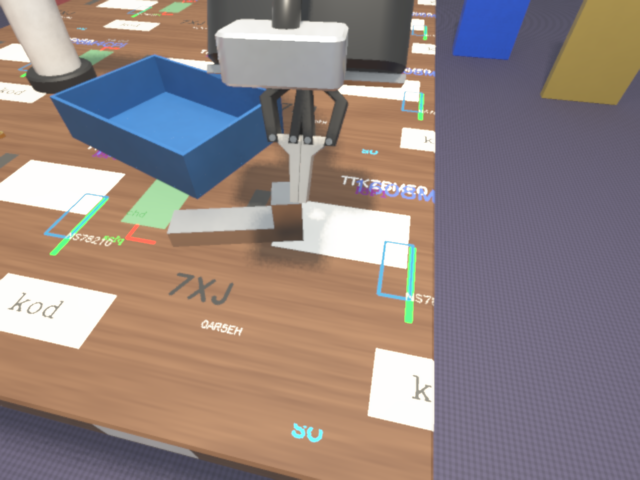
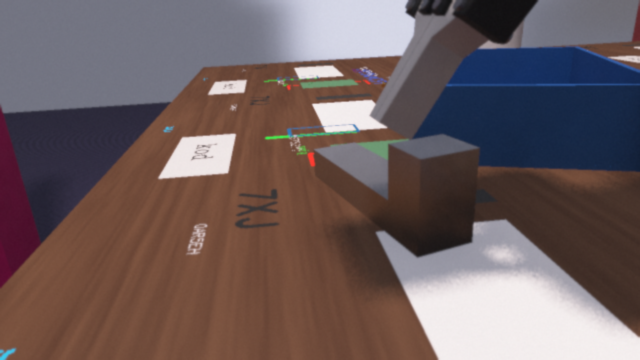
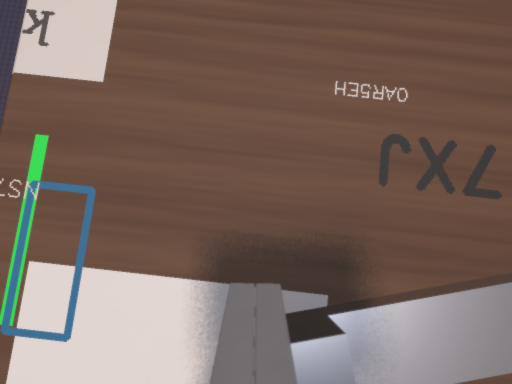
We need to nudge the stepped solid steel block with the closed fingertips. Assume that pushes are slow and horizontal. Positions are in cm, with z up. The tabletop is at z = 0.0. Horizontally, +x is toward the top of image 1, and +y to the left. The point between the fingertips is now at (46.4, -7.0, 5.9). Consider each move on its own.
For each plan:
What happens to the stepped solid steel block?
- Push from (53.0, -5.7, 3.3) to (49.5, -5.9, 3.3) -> It slides, and turns clockwise by about 15° (seen from above).
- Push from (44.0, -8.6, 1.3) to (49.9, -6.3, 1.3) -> It slides, and turns counterclockwise by about 50° (seen from above).
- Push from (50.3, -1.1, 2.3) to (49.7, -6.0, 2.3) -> It slides, and turns clockwise by about 15° (seen from above).
